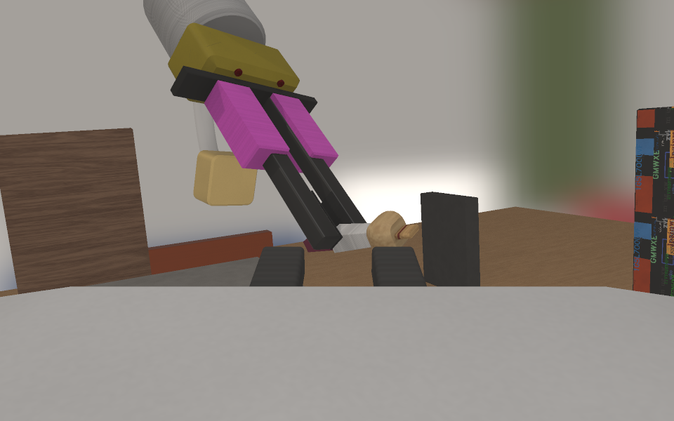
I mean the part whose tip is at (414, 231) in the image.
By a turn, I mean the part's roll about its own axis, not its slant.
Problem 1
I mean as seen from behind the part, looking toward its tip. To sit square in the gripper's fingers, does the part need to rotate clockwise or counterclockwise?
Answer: counterclockwise
